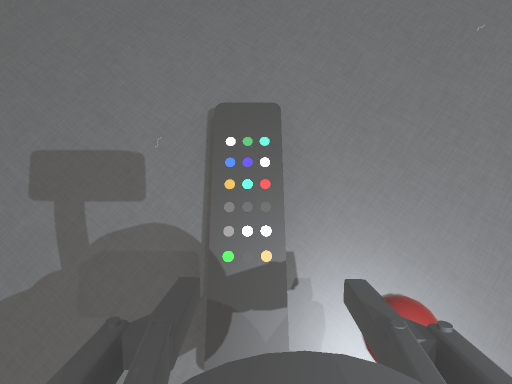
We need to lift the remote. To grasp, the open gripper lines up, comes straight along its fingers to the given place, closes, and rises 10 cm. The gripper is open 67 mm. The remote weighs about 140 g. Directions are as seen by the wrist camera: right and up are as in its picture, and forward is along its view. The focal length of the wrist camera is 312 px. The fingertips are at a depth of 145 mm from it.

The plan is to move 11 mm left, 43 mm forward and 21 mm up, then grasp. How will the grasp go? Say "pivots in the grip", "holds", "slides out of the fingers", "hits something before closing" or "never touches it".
never touches it

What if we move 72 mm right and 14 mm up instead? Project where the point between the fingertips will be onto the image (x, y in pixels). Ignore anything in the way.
(425, 260)

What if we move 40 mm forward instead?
(268, 269)

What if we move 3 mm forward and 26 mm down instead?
(271, 342)

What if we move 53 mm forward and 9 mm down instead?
(267, 277)

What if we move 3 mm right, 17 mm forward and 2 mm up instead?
(275, 275)

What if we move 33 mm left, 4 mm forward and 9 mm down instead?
(202, 305)

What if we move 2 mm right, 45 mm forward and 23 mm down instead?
(270, 304)

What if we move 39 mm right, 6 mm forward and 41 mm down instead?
(350, 370)
